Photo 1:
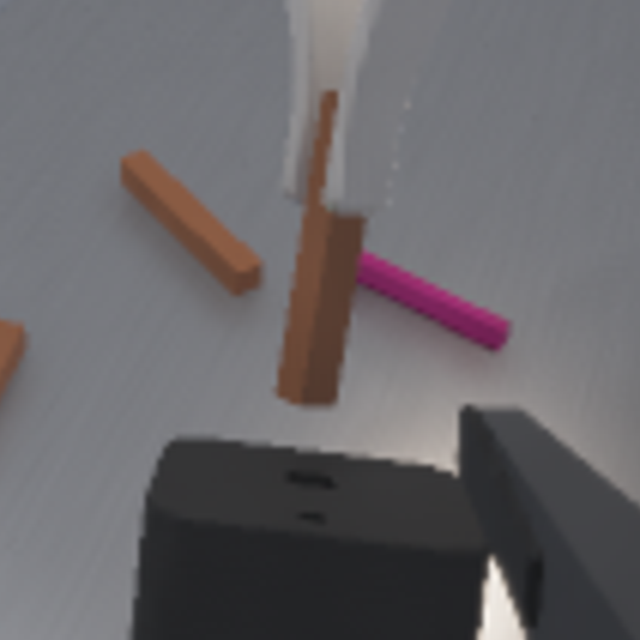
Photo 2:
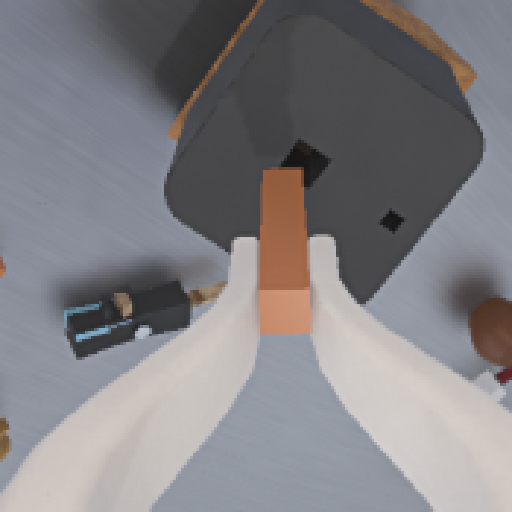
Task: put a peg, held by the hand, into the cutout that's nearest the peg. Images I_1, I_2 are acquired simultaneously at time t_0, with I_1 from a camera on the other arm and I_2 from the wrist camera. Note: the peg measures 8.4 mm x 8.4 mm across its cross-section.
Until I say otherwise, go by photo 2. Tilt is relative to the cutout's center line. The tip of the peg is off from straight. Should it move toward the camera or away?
toward
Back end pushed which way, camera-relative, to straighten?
Away from the camera.
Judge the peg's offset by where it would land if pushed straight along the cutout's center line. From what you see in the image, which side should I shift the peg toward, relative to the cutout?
The right
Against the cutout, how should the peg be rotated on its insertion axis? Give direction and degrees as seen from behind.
Clockwise 35°
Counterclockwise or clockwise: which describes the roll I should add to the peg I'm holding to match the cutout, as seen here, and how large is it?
Clockwise, 35°.
